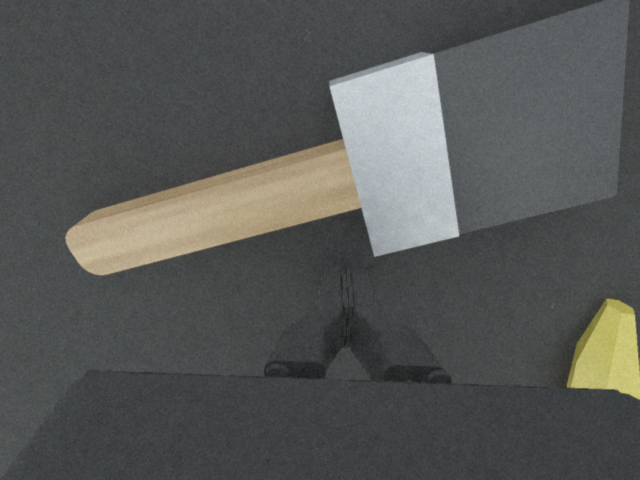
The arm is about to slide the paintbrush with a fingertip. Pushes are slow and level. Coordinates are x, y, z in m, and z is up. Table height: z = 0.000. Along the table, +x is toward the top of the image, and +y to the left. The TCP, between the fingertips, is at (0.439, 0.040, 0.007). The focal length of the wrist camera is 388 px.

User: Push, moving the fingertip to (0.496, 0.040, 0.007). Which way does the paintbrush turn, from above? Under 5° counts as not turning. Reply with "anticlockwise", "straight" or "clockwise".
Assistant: clockwise

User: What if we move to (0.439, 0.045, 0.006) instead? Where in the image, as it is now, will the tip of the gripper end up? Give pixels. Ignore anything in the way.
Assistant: (328, 284)

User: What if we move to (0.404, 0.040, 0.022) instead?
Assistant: (342, 394)
